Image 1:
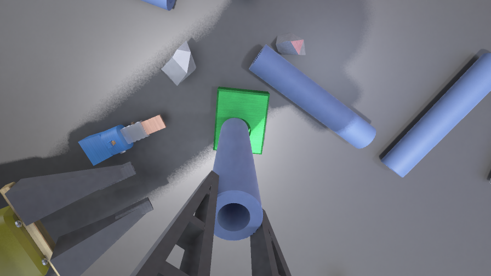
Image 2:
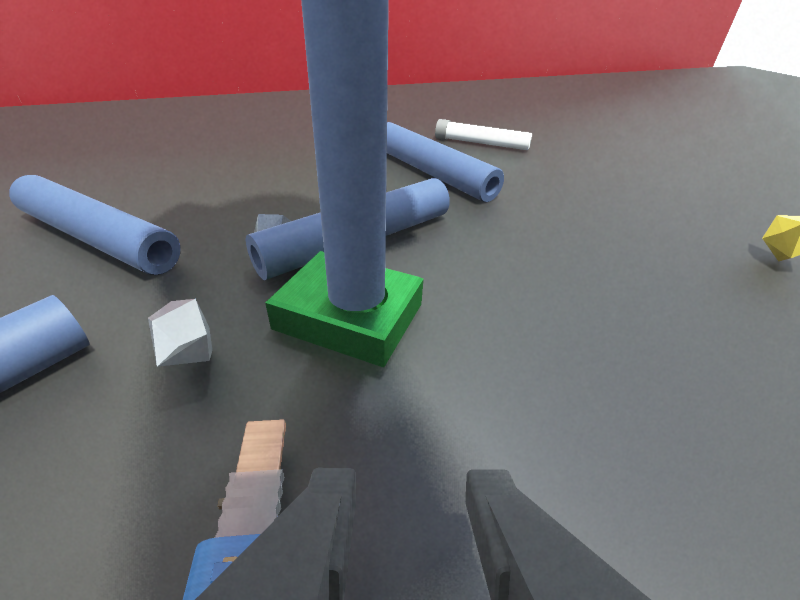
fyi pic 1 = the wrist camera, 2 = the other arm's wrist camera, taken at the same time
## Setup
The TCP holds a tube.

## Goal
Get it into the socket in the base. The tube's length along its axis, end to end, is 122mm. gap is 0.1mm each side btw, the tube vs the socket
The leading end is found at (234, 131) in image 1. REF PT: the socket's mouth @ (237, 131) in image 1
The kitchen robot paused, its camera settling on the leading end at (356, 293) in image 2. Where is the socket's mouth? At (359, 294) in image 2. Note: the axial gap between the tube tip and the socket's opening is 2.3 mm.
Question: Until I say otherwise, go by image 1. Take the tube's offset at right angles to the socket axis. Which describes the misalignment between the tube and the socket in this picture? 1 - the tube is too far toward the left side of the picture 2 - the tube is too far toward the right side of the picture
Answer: 1

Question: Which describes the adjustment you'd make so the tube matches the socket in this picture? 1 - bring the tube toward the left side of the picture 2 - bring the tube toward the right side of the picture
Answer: 2

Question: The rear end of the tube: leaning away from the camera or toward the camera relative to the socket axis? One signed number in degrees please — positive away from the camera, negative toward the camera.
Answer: -0.4

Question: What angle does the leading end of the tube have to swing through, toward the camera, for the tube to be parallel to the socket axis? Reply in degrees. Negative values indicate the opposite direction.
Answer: +0.4
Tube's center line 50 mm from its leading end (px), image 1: (234, 152)
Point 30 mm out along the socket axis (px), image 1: (236, 142)
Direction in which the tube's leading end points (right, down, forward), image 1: [-0.04, -0.30, 0.95]
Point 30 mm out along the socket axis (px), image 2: (357, 233)
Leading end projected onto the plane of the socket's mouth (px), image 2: (356, 297)
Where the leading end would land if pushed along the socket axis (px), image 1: (234, 130)
